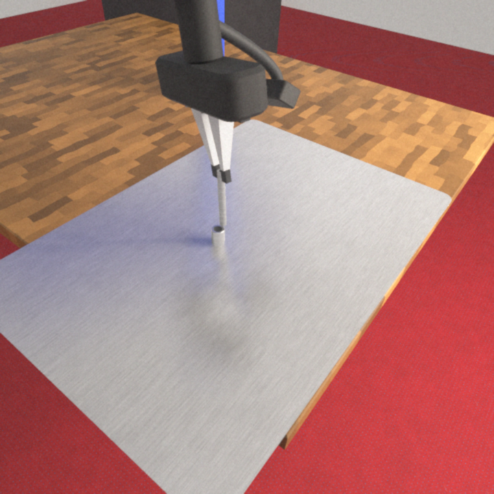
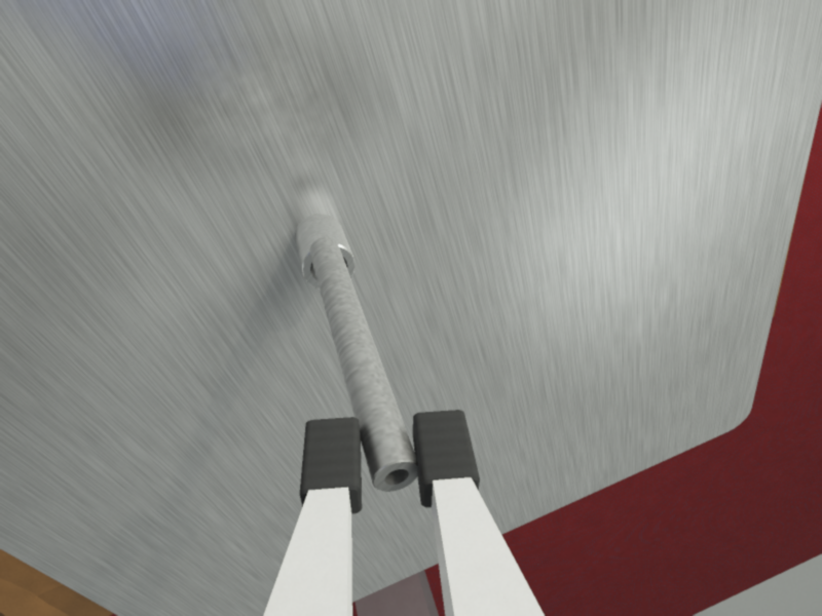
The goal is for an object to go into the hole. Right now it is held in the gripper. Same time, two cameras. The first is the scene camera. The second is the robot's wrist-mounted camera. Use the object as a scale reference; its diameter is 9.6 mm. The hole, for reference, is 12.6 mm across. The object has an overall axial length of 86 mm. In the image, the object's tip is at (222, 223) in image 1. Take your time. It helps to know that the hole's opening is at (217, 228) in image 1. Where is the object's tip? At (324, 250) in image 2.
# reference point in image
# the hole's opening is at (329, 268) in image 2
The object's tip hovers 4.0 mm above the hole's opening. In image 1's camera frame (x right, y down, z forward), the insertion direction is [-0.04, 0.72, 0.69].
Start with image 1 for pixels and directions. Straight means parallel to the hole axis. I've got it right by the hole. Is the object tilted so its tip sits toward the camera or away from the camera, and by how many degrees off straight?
Tip away from the camera, 2°

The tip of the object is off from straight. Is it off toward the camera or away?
away

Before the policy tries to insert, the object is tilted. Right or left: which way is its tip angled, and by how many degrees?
Right, 2 degrees

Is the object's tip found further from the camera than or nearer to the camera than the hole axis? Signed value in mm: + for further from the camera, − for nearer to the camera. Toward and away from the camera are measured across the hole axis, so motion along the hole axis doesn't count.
5.9

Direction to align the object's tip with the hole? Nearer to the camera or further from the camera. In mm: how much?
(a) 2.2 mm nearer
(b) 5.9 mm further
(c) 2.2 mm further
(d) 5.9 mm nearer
d

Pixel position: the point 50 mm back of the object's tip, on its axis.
(221, 194)

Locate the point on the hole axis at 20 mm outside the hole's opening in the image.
(217, 217)

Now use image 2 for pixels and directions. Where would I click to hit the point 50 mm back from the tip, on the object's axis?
(357, 353)

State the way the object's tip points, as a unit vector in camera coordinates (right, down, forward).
[-0.29, -0.59, 0.76]

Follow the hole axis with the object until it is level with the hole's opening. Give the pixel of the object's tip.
(322, 244)

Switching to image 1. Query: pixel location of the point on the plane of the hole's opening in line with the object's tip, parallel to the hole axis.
(222, 226)

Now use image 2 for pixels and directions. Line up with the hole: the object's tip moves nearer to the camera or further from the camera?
Further

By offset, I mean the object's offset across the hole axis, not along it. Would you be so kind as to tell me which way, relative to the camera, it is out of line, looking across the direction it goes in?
Toward the camera
